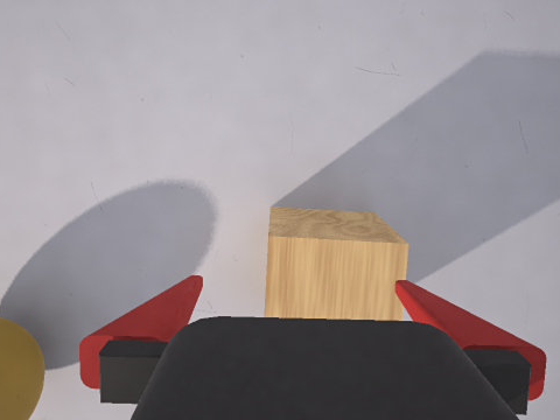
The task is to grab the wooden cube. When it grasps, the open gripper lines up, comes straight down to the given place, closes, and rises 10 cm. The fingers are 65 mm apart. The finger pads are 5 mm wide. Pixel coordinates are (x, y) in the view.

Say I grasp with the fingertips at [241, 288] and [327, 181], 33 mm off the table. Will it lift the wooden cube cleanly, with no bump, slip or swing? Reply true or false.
false
